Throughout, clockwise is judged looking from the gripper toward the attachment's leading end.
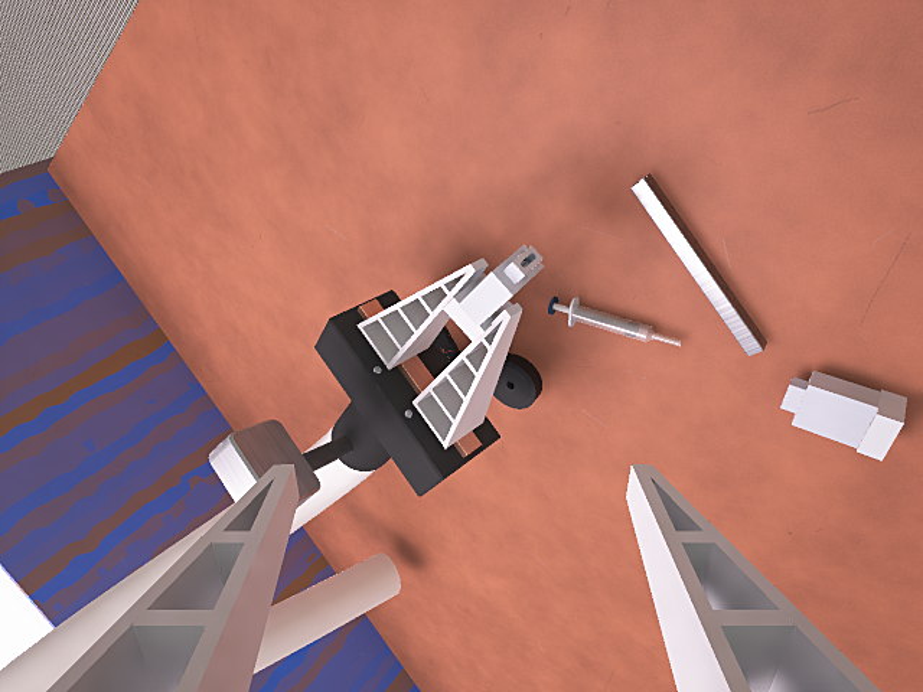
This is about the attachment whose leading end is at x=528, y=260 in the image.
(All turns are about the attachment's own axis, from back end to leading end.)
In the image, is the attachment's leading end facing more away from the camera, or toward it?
Toward

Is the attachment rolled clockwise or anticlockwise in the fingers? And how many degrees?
Clockwise, 10 degrees
